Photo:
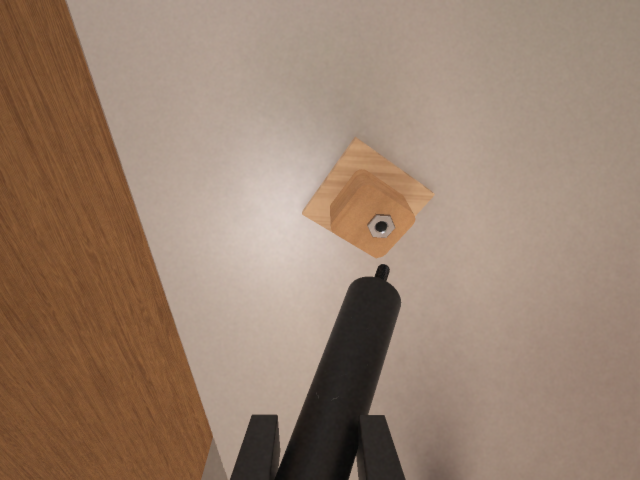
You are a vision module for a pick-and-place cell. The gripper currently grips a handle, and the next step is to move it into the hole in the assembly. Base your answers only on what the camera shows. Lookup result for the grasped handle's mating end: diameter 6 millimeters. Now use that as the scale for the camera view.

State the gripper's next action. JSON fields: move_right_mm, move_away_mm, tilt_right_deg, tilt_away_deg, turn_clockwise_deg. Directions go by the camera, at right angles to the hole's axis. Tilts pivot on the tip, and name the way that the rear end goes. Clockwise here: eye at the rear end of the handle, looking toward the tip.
{"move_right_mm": 5.2, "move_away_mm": -3.0, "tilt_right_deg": 19, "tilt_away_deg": 8, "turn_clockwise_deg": 0}
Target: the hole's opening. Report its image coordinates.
(381, 227)
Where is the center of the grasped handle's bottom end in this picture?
(383, 268)
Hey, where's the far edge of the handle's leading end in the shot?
(385, 273)
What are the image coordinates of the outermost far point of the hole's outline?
(383, 232)
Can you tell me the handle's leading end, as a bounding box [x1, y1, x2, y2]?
[377, 263, 389, 273]
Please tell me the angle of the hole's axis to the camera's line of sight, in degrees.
30 degrees
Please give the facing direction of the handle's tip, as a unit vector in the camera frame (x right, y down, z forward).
[0.35, -0.47, 0.81]
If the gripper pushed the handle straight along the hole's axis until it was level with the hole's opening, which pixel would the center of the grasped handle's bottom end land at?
(374, 234)
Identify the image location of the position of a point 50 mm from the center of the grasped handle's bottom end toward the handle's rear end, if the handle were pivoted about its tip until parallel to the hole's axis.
(407, 352)
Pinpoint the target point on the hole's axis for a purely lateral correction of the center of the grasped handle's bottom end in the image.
(392, 261)
